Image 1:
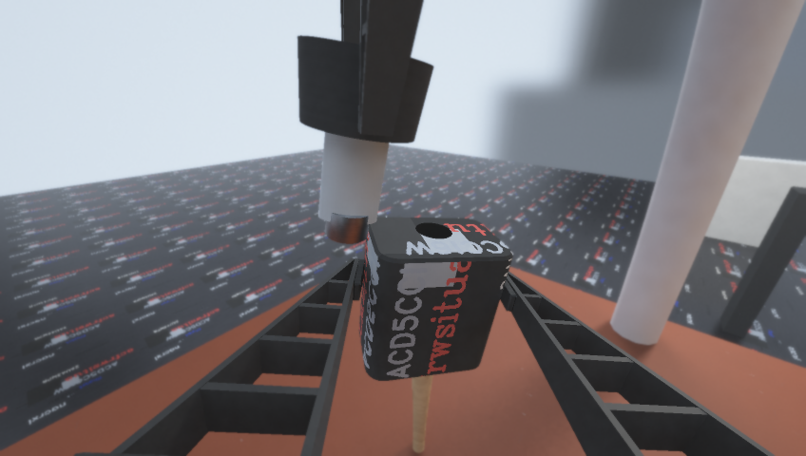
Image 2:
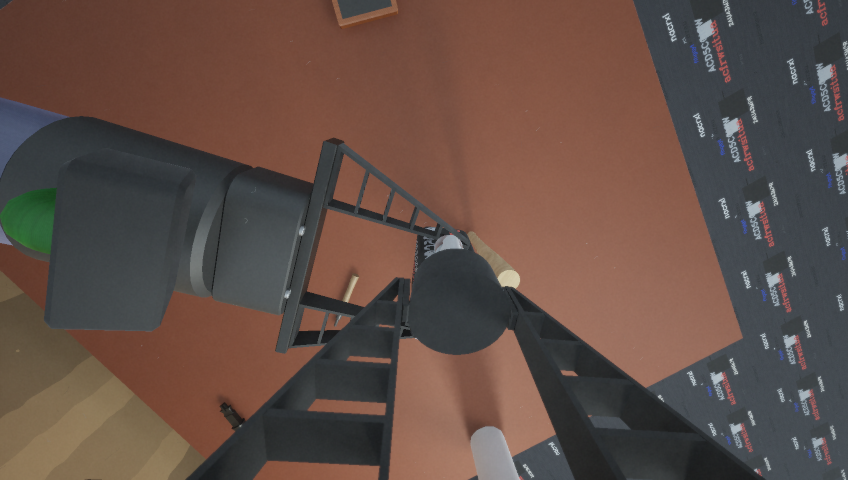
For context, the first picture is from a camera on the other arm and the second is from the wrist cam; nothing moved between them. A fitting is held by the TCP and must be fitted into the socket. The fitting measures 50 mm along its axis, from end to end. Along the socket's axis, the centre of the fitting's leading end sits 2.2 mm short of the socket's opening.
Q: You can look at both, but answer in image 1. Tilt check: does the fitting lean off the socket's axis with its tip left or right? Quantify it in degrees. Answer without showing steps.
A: left, 4°
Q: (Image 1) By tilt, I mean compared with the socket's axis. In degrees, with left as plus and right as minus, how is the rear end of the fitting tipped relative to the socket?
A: -4°
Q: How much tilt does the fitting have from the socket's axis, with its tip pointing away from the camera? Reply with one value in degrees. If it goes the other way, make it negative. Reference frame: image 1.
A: 0
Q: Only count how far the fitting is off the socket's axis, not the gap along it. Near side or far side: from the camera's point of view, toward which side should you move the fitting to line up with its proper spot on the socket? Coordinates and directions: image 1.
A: Far side
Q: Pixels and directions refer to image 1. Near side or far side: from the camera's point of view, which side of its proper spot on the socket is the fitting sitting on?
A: Near side
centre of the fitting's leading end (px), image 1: [346, 234]
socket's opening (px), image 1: [433, 230]
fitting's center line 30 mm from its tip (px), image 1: [358, 136]
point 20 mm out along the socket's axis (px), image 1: [443, 177]
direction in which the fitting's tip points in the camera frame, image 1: [-0.18, 0.89, 0.41]
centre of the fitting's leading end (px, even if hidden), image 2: [448, 247]
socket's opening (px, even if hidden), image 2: [453, 305]
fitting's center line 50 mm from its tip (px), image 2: [458, 315]
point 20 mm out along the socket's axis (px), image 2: [458, 330]
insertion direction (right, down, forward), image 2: [-0.02, -0.36, 0.93]
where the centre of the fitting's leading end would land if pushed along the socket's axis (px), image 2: [447, 245]
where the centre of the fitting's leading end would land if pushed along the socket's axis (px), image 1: [345, 240]
